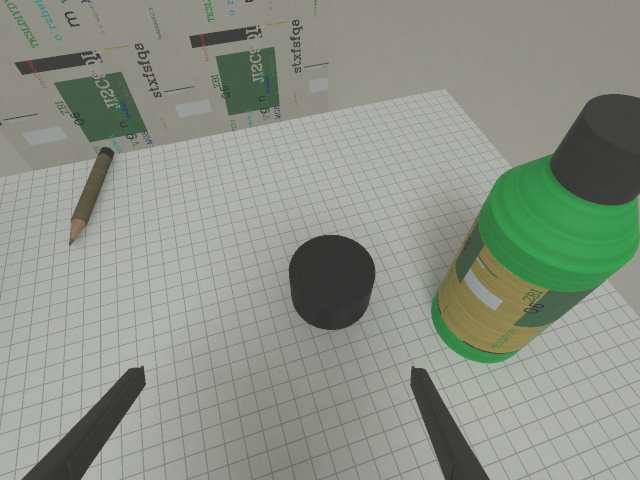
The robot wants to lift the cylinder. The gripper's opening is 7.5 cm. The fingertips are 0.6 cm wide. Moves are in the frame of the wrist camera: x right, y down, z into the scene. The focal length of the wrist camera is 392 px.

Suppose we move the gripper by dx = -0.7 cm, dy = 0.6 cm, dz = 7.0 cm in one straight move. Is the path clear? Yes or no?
Yes
